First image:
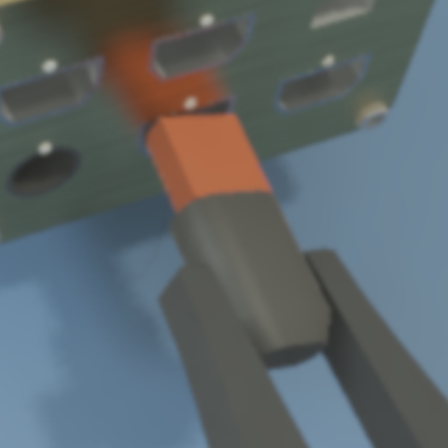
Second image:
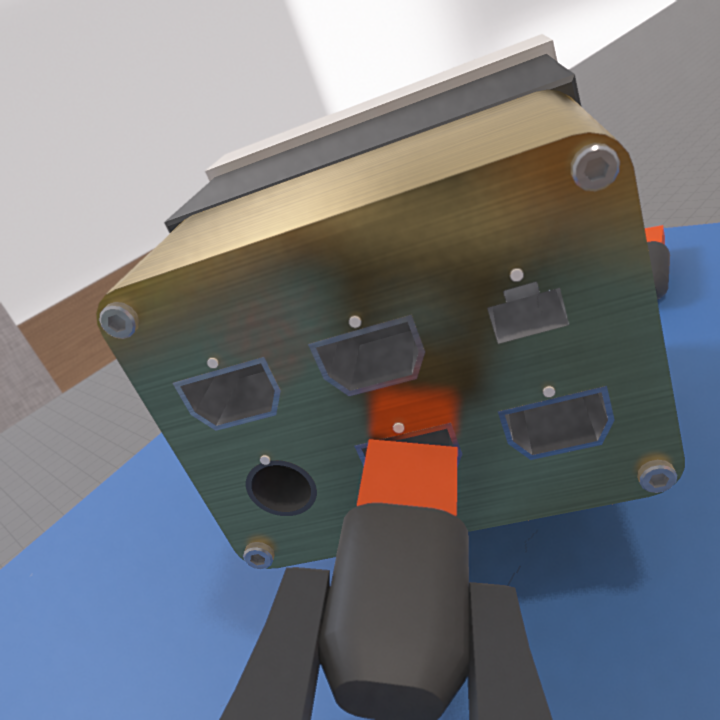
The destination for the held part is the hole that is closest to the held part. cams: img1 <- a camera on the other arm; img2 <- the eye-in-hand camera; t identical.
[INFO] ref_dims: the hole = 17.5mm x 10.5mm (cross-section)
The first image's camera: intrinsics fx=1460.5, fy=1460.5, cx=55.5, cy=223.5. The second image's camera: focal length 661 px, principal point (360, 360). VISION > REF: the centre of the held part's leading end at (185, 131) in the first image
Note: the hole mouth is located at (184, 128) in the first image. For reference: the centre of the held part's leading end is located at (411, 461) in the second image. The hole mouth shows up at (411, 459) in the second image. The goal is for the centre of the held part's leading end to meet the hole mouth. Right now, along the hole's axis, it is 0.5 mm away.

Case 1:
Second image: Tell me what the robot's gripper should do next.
Swing the held part's back end 3.1° towards the camera, pivoting on its tip. Twist it 21.3° counterclockwise, as seen from its back end. Then push it straight in.
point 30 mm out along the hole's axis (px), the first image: (253, 257)
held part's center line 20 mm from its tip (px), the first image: (225, 219)
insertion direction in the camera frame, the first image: [-0.37, -0.80, 0.47]
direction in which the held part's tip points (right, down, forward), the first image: [-0.33, -0.83, 0.45]
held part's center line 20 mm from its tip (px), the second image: (404, 540)
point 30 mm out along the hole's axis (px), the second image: (404, 578)
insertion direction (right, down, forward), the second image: [0.10, -0.50, 0.86]
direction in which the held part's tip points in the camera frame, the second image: [0.13, -0.54, 0.83]
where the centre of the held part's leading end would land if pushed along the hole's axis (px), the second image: (411, 460)
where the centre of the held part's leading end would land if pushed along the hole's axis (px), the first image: (184, 129)
